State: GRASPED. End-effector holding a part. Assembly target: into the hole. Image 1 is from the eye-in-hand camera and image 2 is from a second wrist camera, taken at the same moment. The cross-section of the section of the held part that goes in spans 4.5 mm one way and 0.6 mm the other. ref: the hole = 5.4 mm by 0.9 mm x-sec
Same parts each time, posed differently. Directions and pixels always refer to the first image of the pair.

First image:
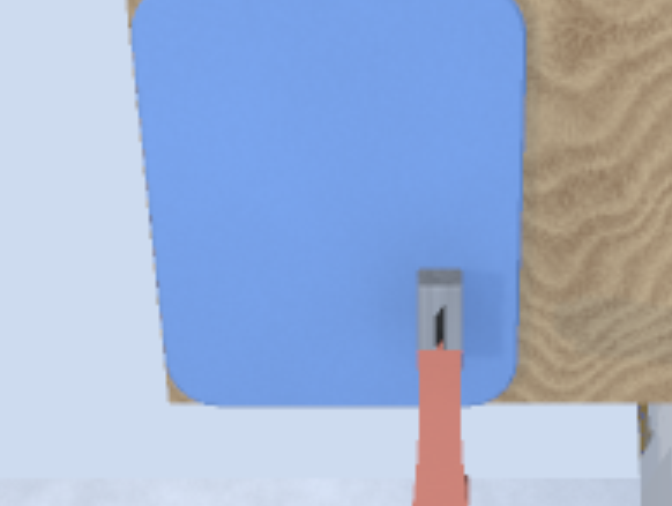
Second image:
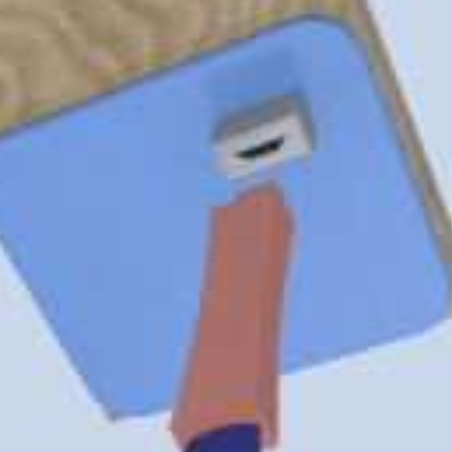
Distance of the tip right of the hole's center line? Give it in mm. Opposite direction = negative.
0.0

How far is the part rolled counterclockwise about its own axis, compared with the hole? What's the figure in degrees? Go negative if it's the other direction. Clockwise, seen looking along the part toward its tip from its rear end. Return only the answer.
0

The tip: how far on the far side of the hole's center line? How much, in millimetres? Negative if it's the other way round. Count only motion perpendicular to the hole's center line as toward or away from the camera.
0.0
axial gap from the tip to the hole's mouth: 8.7 mm

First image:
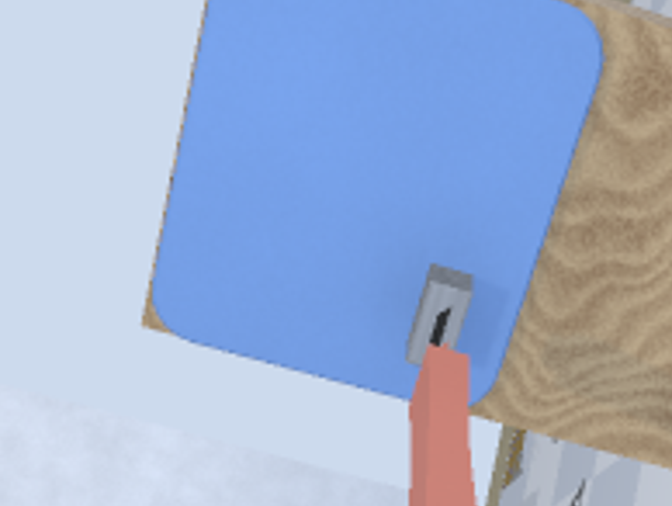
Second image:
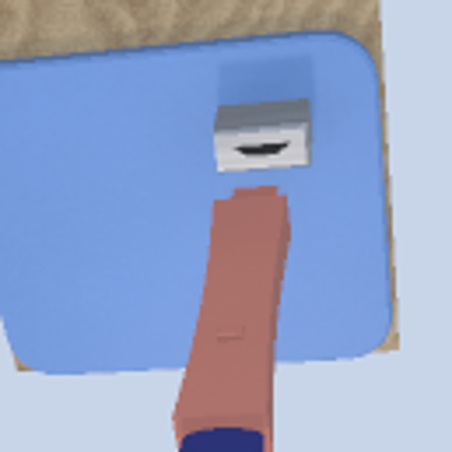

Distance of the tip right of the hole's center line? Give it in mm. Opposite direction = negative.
0.0

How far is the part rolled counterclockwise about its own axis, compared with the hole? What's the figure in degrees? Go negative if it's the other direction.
0

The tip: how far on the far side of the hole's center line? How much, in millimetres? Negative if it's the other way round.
-0.1
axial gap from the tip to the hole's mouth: 8.9 mm

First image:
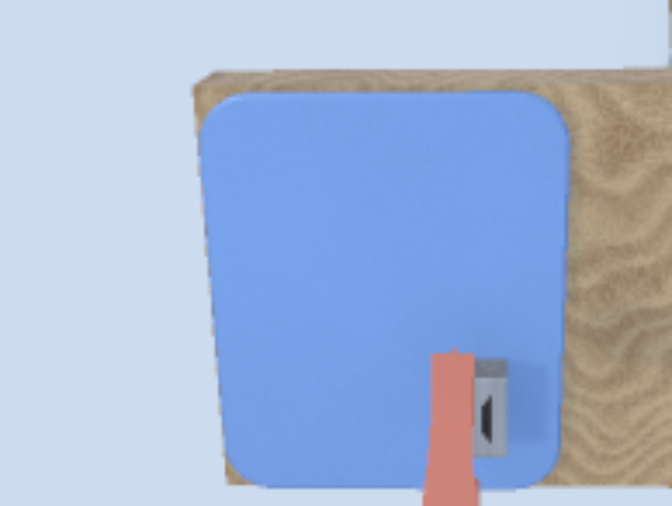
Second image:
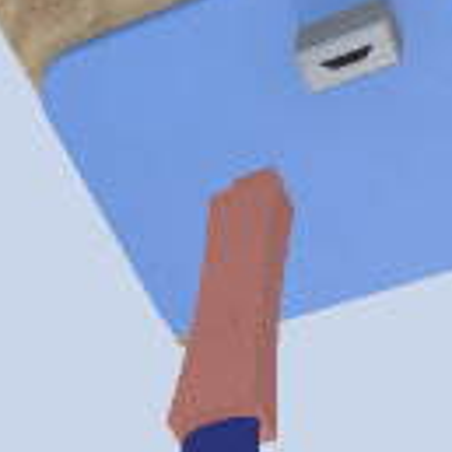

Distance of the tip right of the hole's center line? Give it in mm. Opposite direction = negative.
-3.7

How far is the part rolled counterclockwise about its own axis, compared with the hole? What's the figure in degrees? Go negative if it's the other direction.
-1

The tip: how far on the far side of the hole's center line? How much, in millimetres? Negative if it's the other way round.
-10.6
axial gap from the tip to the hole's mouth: 10.9 mm

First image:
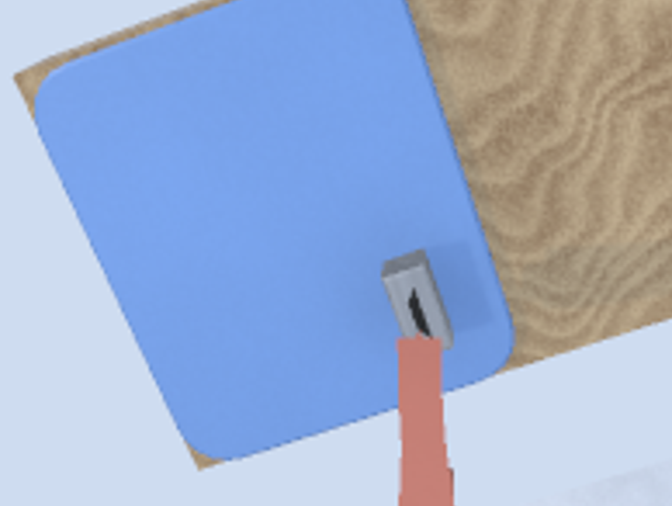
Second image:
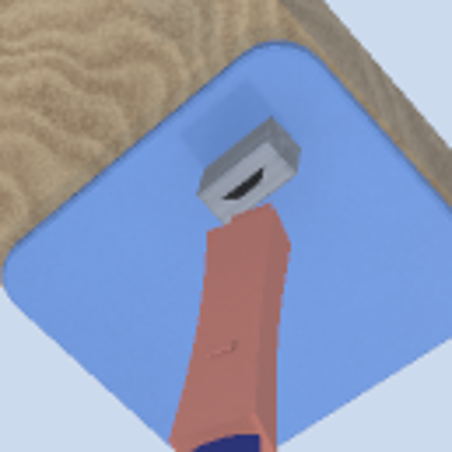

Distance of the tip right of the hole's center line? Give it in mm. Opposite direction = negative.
0.1

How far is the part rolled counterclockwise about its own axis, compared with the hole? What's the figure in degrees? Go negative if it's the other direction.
-19

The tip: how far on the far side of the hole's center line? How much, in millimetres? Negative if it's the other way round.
1.5
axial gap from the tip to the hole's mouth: 6.4 mm

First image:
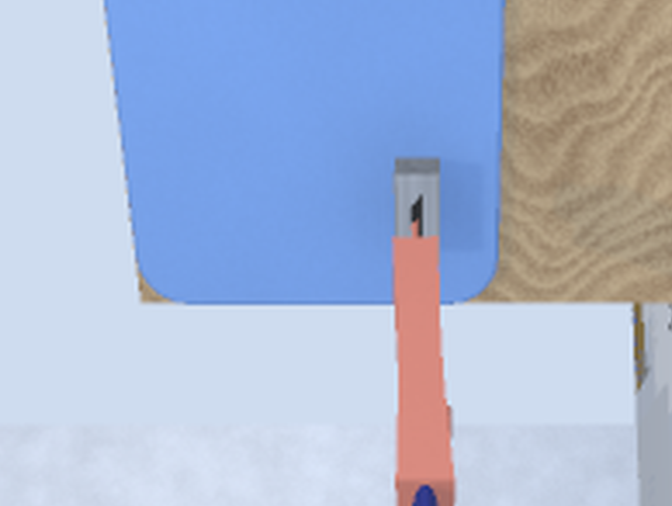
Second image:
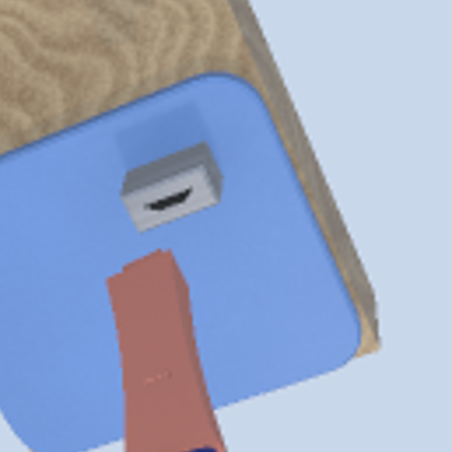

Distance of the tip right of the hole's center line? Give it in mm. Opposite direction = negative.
-0.2

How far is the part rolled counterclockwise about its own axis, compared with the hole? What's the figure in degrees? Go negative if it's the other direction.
0

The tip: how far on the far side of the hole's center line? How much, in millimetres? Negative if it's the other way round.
-2.1
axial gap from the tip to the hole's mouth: 11.3 mm

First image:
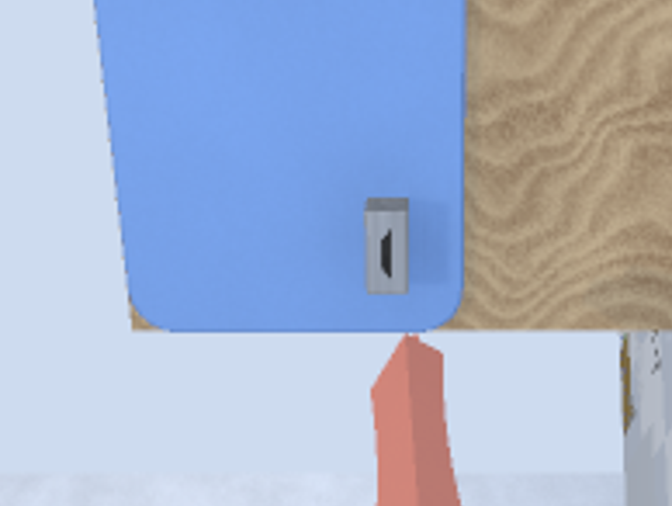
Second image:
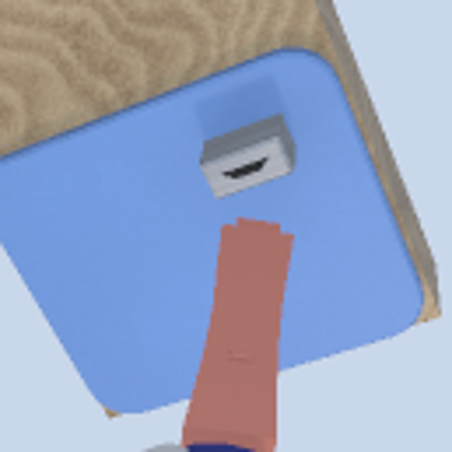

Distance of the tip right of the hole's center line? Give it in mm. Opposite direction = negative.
3.0

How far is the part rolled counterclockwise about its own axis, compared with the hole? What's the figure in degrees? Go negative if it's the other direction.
-31

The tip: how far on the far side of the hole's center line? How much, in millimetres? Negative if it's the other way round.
3.7
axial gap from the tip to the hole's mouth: 19.6 mm
